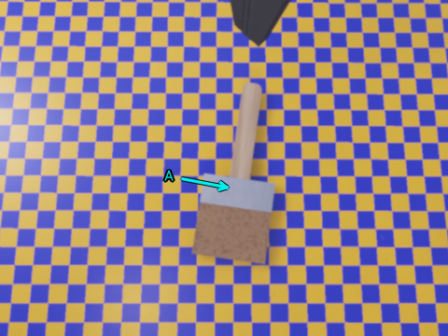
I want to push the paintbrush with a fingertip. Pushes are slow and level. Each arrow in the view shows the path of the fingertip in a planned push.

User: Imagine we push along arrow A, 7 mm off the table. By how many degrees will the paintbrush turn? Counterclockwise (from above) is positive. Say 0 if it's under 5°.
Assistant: 0
